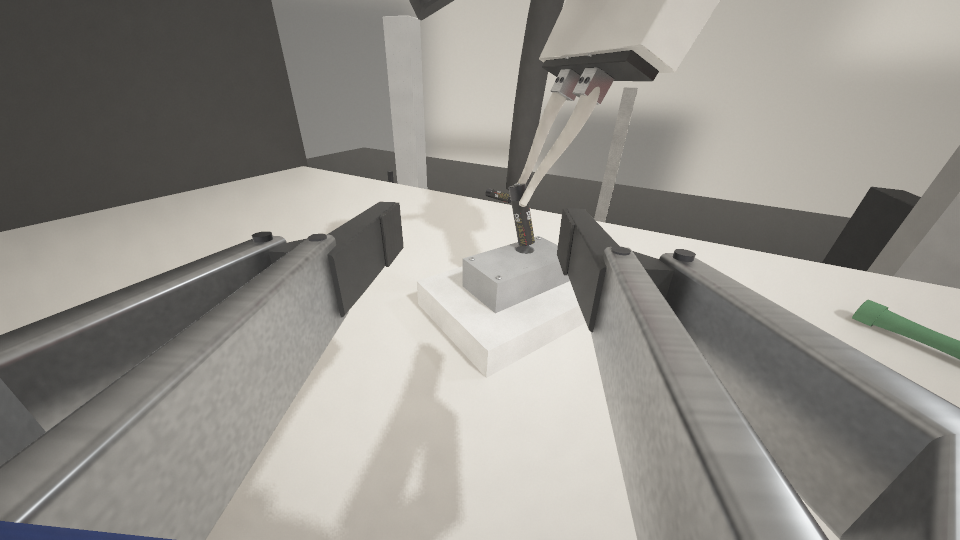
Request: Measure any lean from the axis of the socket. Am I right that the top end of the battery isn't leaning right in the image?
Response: Yes

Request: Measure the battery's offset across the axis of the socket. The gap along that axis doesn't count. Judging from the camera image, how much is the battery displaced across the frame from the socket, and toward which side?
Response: 1 mm toward the right

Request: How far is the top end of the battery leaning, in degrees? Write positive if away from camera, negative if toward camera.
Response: +8°
